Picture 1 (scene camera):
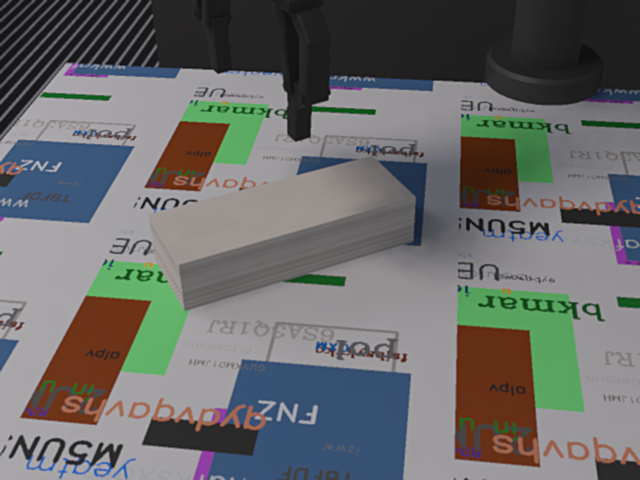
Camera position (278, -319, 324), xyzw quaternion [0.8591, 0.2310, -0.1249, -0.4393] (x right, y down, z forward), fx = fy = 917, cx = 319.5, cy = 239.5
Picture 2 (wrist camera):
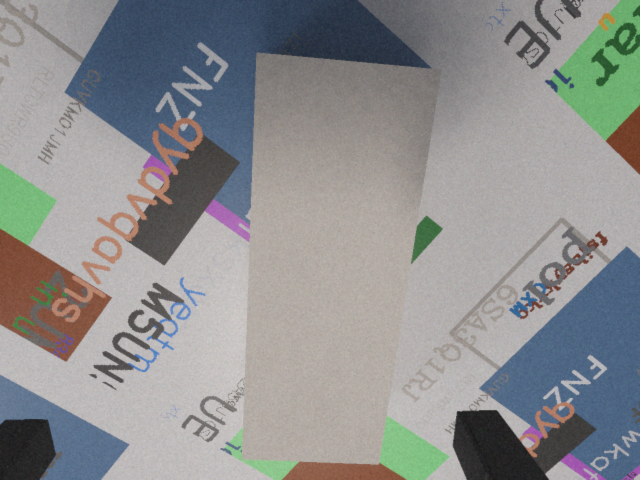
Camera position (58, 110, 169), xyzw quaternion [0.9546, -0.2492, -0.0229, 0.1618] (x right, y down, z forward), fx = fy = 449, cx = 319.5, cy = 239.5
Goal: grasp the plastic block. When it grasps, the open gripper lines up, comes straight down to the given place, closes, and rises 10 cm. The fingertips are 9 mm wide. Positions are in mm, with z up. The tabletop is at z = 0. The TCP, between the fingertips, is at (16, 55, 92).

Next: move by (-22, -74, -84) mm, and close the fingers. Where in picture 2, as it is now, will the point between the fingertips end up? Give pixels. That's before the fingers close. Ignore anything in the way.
(319, 432)

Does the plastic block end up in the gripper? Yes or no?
No

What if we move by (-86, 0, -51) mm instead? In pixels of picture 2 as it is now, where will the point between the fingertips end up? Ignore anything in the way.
(55, 428)

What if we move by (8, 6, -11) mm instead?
(275, 364)

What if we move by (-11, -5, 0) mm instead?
(227, 470)

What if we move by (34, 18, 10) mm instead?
(368, 314)
